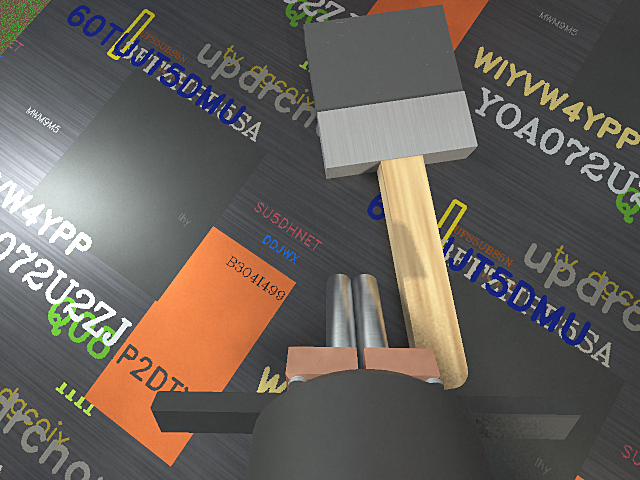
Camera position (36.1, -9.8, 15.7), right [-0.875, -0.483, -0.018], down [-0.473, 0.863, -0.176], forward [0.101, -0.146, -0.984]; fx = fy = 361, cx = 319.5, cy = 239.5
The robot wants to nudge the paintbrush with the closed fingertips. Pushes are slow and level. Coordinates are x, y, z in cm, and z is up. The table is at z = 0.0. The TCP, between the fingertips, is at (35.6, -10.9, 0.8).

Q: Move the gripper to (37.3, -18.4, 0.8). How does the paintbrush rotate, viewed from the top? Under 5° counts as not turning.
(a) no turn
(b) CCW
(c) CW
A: a

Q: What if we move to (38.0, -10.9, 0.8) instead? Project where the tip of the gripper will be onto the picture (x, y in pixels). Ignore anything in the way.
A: (300, 260)
